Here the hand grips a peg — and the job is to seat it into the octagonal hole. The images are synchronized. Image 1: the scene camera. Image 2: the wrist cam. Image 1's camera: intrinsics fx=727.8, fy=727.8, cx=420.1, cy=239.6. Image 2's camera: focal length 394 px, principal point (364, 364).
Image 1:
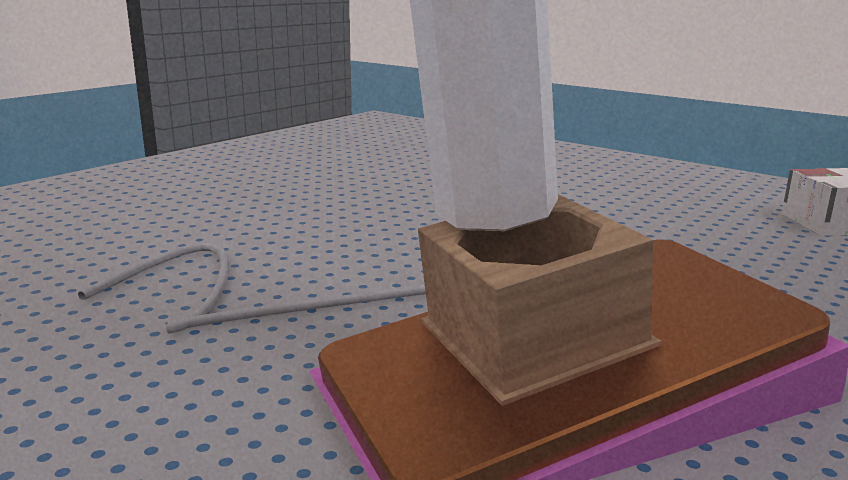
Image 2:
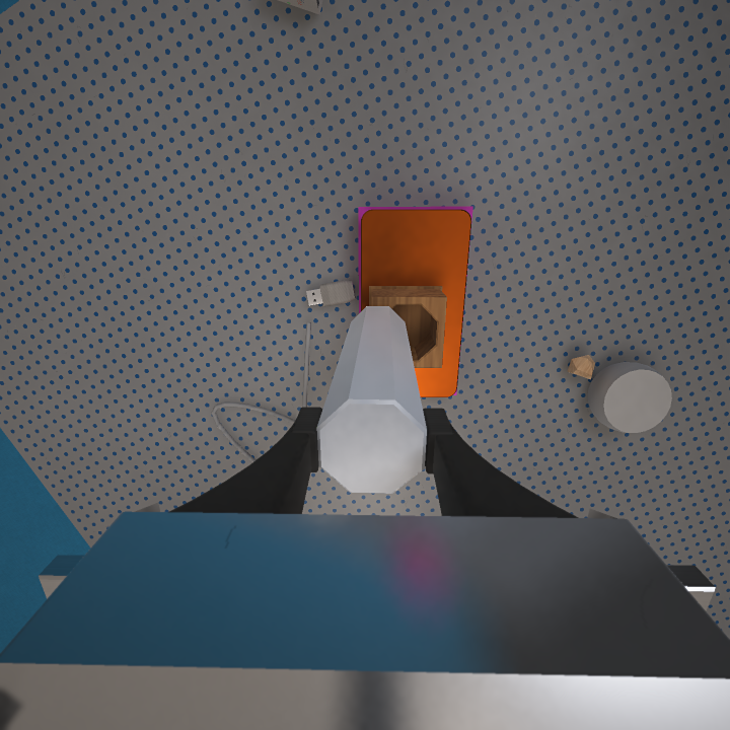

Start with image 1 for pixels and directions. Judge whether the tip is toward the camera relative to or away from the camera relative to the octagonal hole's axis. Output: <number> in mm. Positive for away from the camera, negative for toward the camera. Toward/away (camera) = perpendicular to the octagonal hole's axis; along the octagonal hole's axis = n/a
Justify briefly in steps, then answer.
Image 1: tip at (497, 210), octagonal hole at (528, 232)
Image 2: tip at (377, 332), octagonal hole at (407, 333)
Let g be the gap along the axis, d the offset away from image 1's camera, and s the offset to the right in image 1
s ≈ -9.2 mm
In image 1 it looks 8.1 mm out along the axis: 0.92 g + 0.4 d + 0.01 s = 8.1
In image 2 it looks -6.8 mm out along the axis: 0.28 g - 0.69 d - 0.66 s = -6.8
Solving: g = 0.7 mm, d = 18.9 mm
Final answer: +18.9

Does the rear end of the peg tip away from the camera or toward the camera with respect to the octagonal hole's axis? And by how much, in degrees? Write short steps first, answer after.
Tip at (497, 210)
50 mm back along its center line: (483, 55)
If it were straight, that would be at (485, 55)
The difference has a component of 0.5 px away from the camera
At about 0.59 px/mm, that's 0.5 / 0.59 = 0.8 mm
Its rear end leans asin(0.8 / 50) = 1° that way, so its tip points toward the camera
Final answer: 1 degree away
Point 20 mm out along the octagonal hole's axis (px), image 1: (524, 170)
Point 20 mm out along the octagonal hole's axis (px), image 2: (410, 341)
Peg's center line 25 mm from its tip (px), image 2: (377, 342)
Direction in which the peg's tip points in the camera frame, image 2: [0.05, -0.35, 0.94]
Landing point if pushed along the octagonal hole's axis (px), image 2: (377, 331)
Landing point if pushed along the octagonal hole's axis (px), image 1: (497, 212)

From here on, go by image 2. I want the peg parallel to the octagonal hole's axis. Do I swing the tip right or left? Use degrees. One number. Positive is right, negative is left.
-1
